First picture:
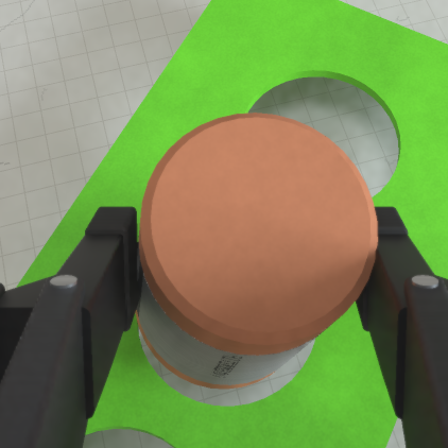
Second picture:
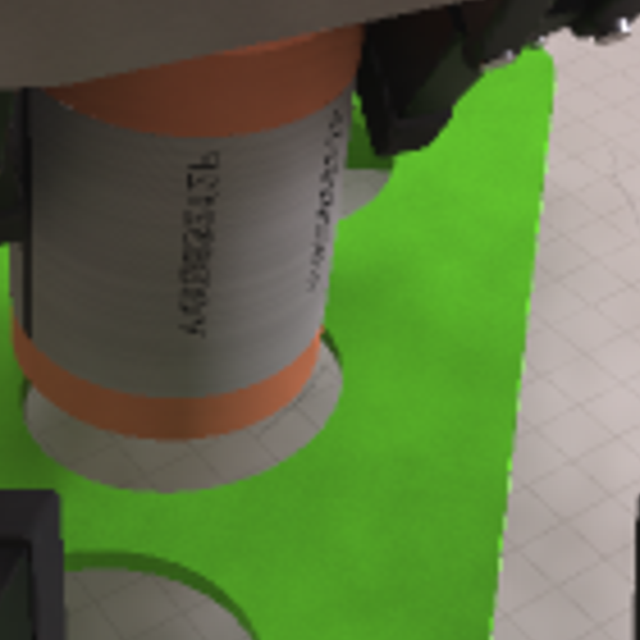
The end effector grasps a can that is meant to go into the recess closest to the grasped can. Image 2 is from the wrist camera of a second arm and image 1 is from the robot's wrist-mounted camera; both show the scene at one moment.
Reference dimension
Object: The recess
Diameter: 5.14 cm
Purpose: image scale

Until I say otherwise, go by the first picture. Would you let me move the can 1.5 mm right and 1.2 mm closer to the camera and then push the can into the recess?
Not yet. Swing the can's rear end 6.8° left and 5.6° farther from the camera, pivoting on its lower end. Then make that move, and push it straight in.

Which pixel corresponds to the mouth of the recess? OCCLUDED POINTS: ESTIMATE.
[228, 311]

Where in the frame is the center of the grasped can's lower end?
[222, 298]

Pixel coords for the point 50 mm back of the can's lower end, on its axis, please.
[247, 248]

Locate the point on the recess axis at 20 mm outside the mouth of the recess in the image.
[227, 288]

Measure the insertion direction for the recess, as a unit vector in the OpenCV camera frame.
[-0.02, 0.52, 0.85]

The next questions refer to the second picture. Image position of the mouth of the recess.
[182, 378]

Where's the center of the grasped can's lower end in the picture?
[166, 338]

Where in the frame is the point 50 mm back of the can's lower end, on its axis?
[183, 75]

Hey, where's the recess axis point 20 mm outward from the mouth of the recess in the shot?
[170, 279]

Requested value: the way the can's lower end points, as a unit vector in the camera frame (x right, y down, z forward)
[-0.12, 0.75, 0.65]

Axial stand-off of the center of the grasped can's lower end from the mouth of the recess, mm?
7.9 mm

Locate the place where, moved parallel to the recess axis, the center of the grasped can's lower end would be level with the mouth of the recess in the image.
[171, 376]

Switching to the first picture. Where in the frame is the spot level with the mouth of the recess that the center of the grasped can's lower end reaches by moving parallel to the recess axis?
[222, 307]
